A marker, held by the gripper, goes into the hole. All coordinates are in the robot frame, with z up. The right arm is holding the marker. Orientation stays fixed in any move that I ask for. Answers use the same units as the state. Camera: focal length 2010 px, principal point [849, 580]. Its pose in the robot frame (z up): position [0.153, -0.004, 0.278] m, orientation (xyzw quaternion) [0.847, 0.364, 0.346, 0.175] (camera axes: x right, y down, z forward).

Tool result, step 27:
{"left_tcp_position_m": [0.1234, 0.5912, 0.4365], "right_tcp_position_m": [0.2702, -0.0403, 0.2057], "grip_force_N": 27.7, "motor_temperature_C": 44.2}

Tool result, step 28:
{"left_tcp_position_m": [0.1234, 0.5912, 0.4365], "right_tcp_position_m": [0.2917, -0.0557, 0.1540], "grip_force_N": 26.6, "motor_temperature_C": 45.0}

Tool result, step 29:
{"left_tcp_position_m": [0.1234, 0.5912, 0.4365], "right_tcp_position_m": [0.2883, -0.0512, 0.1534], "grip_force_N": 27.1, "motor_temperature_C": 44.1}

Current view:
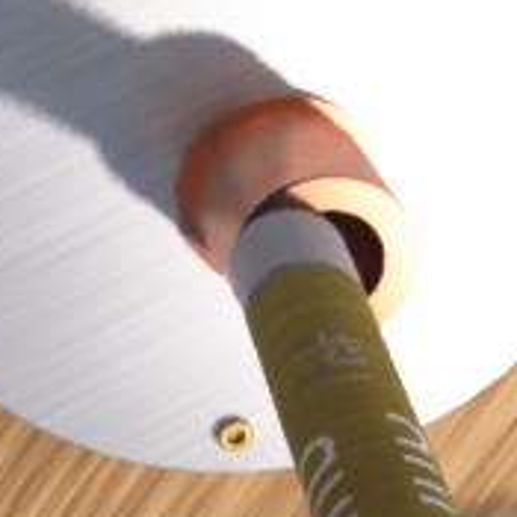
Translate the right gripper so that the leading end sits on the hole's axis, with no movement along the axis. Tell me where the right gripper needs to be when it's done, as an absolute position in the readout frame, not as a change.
[0.2936, -0.0484, 0.1534]
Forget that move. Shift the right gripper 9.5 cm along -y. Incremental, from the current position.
[0.0000, -0.0950, 0.0000]
